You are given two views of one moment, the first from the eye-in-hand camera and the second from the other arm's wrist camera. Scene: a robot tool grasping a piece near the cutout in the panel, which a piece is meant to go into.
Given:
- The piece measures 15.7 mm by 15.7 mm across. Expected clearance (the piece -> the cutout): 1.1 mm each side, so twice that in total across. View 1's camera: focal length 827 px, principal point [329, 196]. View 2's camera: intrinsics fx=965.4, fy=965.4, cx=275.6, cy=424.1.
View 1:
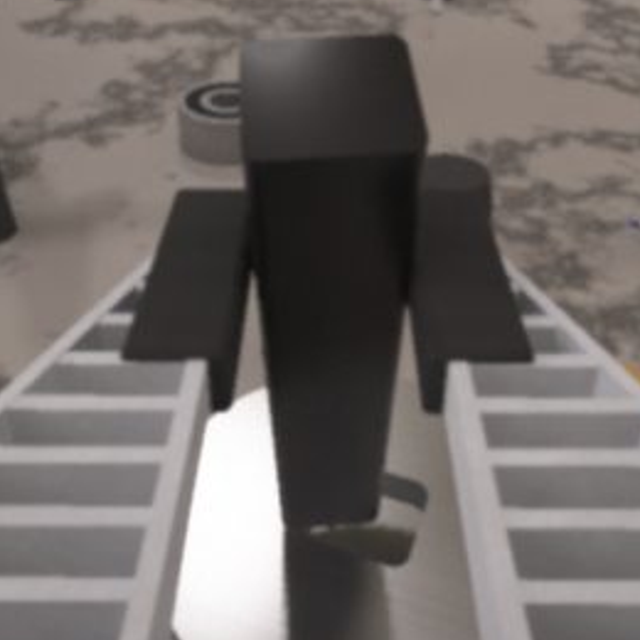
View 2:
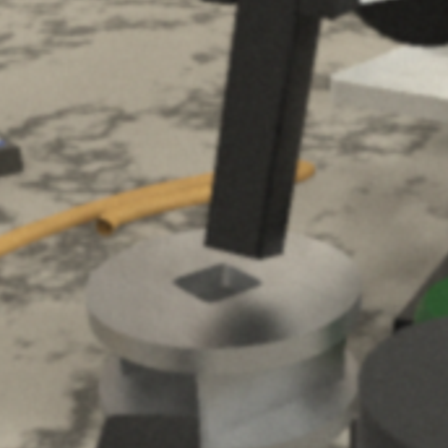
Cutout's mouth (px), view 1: [368, 510]
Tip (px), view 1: [326, 477]
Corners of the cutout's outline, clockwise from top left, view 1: [337, 455], [432, 486], [405, 572], [300, 535]
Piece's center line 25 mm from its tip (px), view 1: [327, 405]
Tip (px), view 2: [243, 250]
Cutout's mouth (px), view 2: [216, 282]
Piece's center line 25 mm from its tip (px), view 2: [259, 145]
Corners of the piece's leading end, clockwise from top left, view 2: [200, 246], [230, 240], [285, 254], [258, 260]
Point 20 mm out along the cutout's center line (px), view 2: [212, 206]
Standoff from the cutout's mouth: 9.7 mm
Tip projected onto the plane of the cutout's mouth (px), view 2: [245, 286]
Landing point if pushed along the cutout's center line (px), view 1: [324, 516]
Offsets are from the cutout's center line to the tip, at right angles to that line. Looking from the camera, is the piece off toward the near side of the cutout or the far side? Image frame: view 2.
Near side
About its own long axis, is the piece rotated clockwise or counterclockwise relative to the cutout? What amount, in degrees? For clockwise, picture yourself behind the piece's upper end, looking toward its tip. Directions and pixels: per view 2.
25° counterclockwise
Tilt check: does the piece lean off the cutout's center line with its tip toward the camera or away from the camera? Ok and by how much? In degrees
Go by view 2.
13° toward
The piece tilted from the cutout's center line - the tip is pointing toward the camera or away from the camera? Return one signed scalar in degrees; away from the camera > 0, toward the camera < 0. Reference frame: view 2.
-13
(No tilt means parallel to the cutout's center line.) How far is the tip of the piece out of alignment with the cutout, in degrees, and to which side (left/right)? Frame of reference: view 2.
11 degrees, left
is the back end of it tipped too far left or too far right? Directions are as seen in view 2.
right
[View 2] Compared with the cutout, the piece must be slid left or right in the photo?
Left
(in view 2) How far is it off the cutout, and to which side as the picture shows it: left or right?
7.1 mm to the right
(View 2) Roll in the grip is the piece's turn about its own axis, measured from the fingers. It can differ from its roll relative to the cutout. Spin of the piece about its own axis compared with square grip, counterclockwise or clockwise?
Counterclockwise
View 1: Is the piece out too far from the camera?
No
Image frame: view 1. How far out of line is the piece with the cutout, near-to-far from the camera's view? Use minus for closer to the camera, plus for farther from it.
-2.2 mm
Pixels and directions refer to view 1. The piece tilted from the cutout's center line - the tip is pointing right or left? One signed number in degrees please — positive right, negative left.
1
